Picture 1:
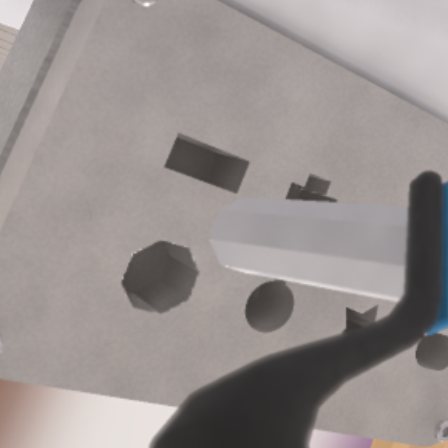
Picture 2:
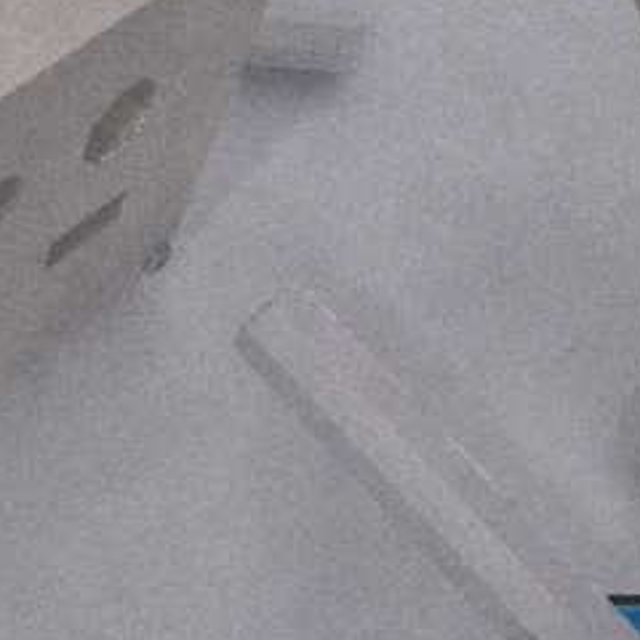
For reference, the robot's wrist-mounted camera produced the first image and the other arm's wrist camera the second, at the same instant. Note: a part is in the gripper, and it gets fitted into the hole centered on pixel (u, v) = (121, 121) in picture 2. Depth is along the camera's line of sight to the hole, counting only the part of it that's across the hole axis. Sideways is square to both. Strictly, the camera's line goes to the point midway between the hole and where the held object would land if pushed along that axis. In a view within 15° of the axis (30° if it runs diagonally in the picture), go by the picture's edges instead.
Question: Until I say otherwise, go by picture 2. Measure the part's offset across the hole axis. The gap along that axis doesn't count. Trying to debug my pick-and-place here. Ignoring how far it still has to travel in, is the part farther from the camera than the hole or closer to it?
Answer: Farther
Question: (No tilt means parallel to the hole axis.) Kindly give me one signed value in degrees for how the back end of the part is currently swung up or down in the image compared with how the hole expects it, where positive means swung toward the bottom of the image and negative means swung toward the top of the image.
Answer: +7.7°
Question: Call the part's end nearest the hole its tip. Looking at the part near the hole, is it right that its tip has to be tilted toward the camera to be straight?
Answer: No
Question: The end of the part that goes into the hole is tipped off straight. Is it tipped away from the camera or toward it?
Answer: toward
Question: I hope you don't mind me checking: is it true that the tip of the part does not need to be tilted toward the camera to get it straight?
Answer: Yes
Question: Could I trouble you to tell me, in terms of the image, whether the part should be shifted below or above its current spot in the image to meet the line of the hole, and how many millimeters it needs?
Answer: Above, 8.5 mm
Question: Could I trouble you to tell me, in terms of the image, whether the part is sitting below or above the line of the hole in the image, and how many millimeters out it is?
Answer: Below, 8.5 mm
